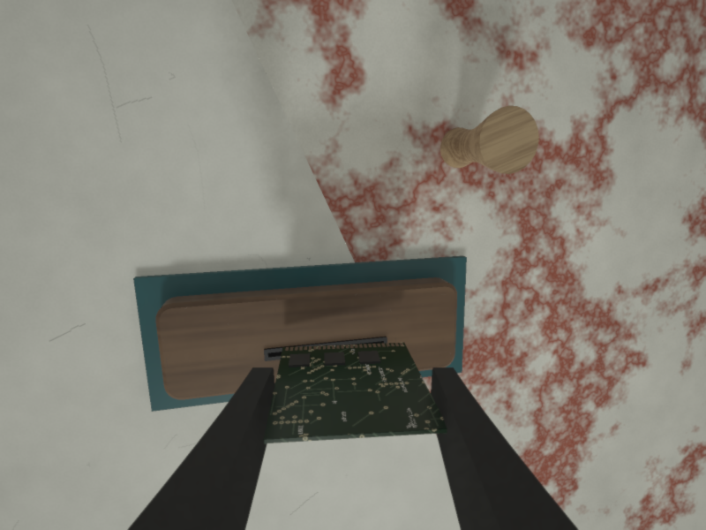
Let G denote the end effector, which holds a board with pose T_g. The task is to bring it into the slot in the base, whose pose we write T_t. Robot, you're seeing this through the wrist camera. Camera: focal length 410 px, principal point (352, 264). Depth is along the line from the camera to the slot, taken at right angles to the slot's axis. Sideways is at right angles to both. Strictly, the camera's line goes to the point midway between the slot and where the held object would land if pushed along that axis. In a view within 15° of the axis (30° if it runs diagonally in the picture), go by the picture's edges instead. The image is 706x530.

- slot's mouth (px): (327, 348)
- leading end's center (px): (344, 346)
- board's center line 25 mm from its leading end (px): (348, 372)
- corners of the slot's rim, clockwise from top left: (268, 352), (383, 340), (383, 345), (268, 357)
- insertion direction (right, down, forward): [-0.21, -0.20, 0.96]
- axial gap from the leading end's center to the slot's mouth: 10 mm
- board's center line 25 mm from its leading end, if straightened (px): (356, 372)
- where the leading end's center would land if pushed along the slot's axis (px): (340, 337)
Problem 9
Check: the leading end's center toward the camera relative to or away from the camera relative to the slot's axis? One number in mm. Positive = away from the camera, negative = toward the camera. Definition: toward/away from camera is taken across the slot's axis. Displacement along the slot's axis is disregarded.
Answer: -2
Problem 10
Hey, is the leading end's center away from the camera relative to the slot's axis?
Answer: no
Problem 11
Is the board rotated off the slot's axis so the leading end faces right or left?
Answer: right
